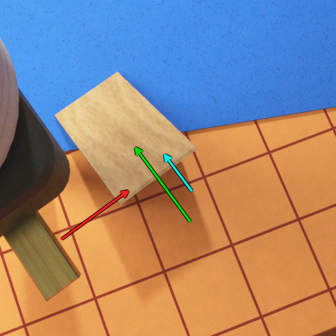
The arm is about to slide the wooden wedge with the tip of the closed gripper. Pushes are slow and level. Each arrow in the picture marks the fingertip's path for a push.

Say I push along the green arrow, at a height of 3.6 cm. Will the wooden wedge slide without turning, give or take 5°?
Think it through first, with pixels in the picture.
The push goes from (189, 221) to (135, 148).
In the picture, it goes mostly up.
The center of mass is at (128, 146). Projected to the push's height, it's at (130, 139).
The push's line passes through the center of mass.
Pushing up, through the center of mass, slides it with almost no turn.
Answer: Yes.
